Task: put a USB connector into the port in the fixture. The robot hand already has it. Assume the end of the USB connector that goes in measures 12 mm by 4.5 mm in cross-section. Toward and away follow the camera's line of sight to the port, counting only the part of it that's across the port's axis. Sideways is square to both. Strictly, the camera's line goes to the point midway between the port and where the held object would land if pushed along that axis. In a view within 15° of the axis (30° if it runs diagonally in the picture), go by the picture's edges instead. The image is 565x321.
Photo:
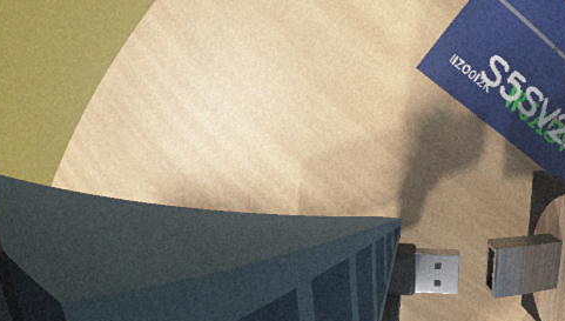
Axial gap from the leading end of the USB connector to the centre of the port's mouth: 9 mm
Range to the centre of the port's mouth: 10.6 cm
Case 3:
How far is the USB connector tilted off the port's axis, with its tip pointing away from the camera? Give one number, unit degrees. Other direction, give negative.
-12
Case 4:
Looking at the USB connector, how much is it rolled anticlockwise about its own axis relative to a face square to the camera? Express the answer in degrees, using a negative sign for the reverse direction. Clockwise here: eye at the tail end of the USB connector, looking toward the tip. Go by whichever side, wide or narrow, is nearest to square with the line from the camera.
-26
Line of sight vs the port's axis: 70 degrees
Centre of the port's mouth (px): (490, 268)
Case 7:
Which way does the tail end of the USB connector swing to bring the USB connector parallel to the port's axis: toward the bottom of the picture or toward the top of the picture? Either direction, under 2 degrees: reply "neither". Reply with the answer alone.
Down
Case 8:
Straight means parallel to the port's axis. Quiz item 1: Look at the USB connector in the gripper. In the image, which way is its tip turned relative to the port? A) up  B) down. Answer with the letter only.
B
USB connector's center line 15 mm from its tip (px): (403, 269)
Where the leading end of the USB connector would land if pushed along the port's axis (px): (490, 268)
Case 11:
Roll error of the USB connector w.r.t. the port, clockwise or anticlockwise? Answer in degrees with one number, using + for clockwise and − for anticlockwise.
0
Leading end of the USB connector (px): (458, 271)
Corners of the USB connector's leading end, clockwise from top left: (459, 249), (459, 255), (458, 294), (457, 286)
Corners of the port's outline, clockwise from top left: (488, 245), (495, 252), (492, 291), (485, 284)
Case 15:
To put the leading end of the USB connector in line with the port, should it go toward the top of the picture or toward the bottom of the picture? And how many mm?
0 mm
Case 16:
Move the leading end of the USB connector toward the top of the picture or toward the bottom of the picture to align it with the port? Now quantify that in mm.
0 mm
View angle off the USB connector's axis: 87 degrees
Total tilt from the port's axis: 14 degrees
